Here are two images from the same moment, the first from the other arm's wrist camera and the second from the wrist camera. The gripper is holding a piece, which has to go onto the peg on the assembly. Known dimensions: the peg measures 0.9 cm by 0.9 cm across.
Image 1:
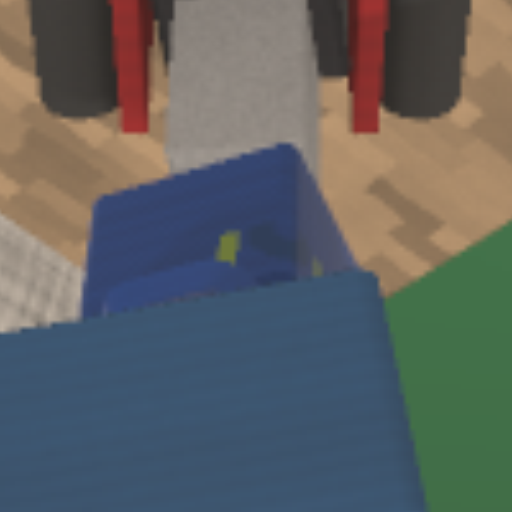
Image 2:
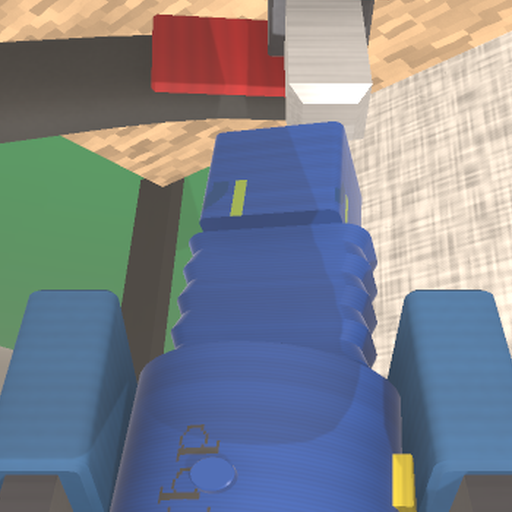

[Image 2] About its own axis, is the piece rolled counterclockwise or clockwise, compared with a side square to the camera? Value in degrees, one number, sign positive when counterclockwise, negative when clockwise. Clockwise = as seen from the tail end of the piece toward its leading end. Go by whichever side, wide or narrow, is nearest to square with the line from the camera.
17

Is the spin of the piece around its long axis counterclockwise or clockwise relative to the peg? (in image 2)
Counterclockwise

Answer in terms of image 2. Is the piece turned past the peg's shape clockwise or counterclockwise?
counterclockwise

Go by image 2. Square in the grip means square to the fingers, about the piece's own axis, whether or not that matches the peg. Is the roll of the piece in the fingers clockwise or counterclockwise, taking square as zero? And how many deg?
15° counterclockwise

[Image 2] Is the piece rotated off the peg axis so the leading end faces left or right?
Right

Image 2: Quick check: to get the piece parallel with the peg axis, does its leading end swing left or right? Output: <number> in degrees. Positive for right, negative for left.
-6
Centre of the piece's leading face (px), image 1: [232, 244]
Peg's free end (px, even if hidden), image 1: [244, 211]
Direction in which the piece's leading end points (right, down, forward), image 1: [0.03, -0.65, 0.76]
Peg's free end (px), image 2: [328, 122]
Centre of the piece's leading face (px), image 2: [291, 167]
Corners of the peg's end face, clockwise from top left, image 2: [303, 103], [357, 103], [352, 140], [300, 140]
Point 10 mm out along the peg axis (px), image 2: [334, 194]
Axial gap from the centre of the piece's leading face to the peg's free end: 6.4 mm
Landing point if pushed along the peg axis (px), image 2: [290, 122]
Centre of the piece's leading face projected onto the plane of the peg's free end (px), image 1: [234, 166]
